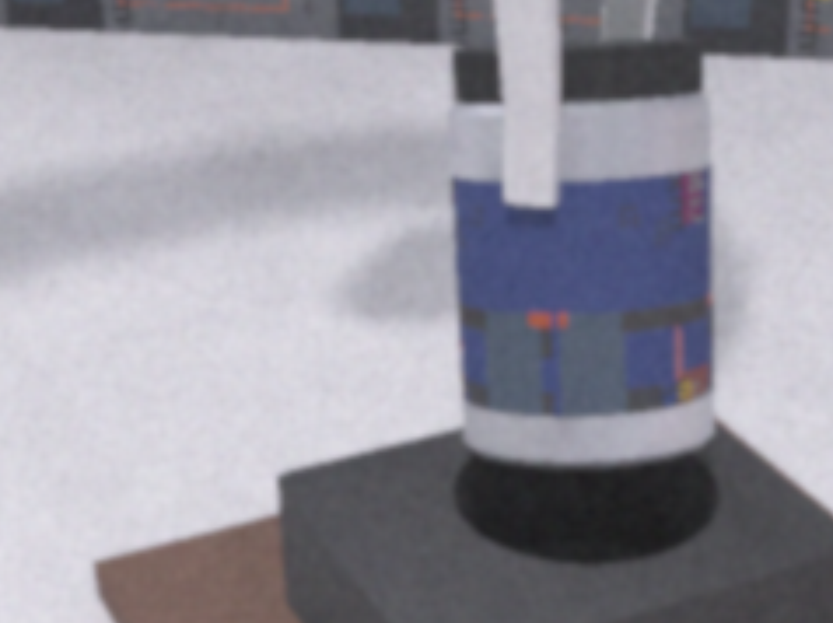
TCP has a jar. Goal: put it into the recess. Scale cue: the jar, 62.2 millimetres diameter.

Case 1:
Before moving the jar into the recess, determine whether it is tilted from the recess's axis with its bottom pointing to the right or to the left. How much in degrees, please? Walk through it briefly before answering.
Bottom at (588, 439)
50 mm back along its center line: (582, 237)
If it were straight, that would be at (594, 254)
The difference has a component of 12.1 px to the left
At about 4.21 px/mm, that's 12.1 / 4.21 = 2.9 mm
Its rear end leans asin(2.9 / 50) = 3° that way, so its bottom points to the right
Answer: Right, 3°
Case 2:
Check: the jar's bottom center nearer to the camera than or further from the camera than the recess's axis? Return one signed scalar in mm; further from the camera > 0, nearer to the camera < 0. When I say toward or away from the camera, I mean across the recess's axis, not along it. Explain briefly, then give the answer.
Bottom at (588, 439), recess at (585, 490)
Gap along the axis ≈ 15.0 mm
Pushed straight in, it lands at (587, 490)
Its miss has a component of 0.3 px nearer to the camera
Scale that way ≈ 2.07 px/mm
Offset = 0.3 / 2.07 = 0.1 mm
Answer: -0.1
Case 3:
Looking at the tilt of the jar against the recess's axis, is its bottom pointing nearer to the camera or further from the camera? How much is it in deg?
Nearer, 17°
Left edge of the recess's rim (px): (452, 486)
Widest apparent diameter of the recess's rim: 266 px
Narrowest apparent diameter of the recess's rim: 139 px
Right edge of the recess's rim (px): (719, 493)
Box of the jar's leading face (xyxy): [472, 414, 705, 467]
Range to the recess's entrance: 48.6 cm
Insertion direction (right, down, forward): [0.00, 0.83, 0.55]
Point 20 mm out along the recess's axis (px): (587, 421)
